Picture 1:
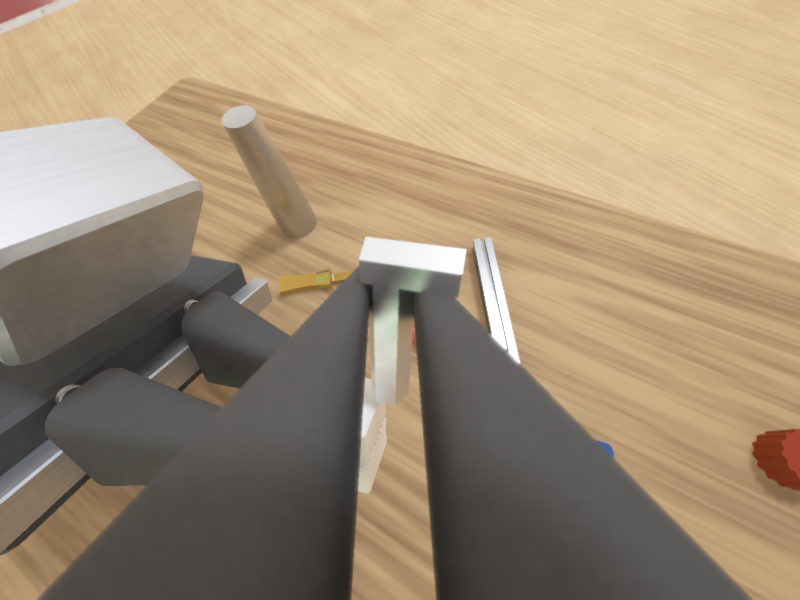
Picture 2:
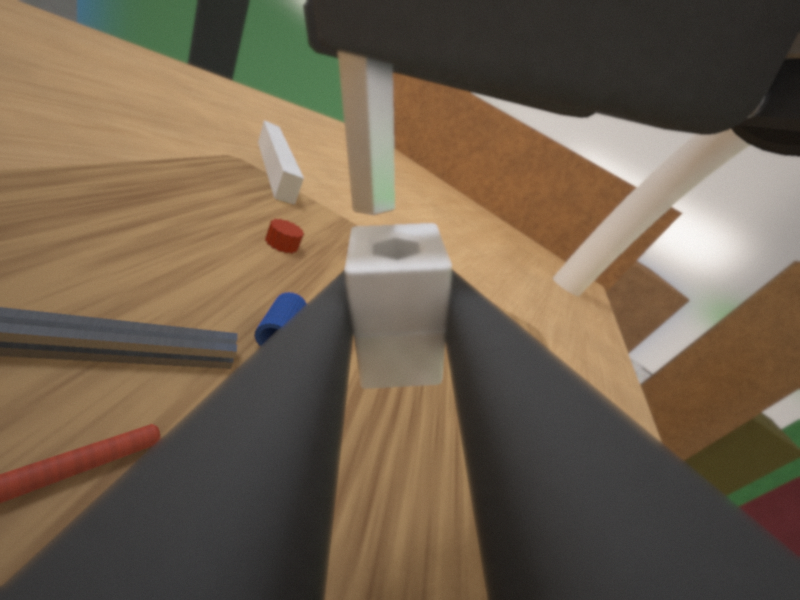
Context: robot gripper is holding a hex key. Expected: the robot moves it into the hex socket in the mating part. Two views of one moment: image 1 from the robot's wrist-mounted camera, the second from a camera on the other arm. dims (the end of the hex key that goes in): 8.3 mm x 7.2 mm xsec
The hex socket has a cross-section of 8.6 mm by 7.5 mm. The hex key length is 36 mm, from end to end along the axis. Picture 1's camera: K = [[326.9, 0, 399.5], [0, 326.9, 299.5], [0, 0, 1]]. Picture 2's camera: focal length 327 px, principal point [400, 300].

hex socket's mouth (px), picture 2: [396, 244]
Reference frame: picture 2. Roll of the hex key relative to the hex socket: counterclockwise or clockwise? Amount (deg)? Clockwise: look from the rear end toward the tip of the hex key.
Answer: counterclockwise, 2 degrees
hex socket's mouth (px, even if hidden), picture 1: [341, 400]
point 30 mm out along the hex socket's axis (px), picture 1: [324, 285]
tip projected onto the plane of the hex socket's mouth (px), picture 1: [389, 398]
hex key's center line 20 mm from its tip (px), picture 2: [366, 69]
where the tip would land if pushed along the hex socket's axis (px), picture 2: [374, 220]
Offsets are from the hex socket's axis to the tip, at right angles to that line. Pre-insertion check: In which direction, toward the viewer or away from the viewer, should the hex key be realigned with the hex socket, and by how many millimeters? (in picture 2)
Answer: Toward the viewer, 10 mm
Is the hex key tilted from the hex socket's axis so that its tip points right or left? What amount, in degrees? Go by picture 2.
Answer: left, 1 degree
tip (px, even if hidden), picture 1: [389, 391]
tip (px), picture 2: [373, 208]
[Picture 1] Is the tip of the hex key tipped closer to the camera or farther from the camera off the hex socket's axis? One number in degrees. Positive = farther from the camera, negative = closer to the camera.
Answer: 1
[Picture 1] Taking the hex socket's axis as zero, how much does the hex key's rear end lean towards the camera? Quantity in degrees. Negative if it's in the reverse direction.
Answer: 1
